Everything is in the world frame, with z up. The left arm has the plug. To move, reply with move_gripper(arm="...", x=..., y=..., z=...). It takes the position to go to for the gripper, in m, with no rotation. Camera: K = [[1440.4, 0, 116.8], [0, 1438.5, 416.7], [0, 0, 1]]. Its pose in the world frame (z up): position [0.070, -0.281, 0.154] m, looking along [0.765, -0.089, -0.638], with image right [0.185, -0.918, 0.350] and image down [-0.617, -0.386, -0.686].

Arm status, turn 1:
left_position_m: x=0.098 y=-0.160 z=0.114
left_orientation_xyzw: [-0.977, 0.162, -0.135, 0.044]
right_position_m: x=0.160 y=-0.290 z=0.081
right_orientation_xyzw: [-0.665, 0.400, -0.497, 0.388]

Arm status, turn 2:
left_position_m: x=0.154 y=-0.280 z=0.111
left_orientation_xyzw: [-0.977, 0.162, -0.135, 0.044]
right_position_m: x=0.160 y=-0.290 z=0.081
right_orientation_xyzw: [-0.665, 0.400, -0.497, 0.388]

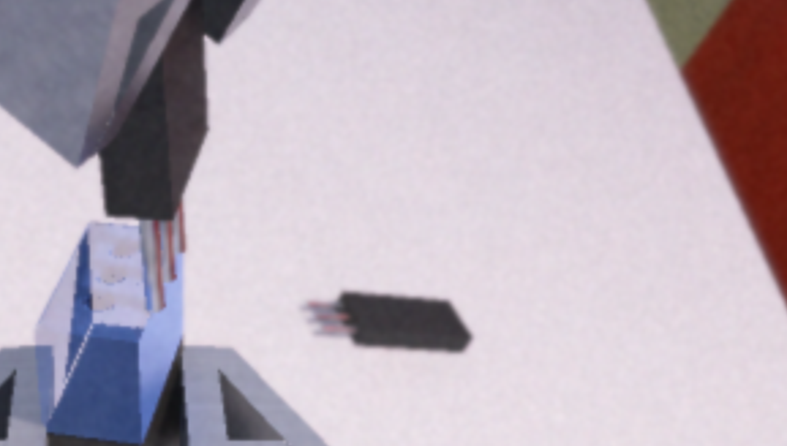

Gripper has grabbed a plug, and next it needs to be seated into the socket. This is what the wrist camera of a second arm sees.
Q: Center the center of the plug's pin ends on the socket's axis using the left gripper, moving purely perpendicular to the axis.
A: move_gripper(arm="left", x=0.154, y=-0.276, z=0.109)

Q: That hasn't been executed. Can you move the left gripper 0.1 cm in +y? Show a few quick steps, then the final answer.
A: Now at x=0.154 y=-0.280 z=0.111
Move by x=0.000 y=0.001 z=0.000
x: 0.154 + 0.000 = 0.154
y: -0.280 + 0.001 = -0.279
z: 0.111 + 0.000 = 0.111
Answer: move_gripper(arm="left", x=0.154, y=-0.279, z=0.111)

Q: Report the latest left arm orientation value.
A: [-0.977, 0.162, -0.135, 0.044]

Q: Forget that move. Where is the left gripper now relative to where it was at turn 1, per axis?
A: x=0.056 y=-0.120 z=-0.003
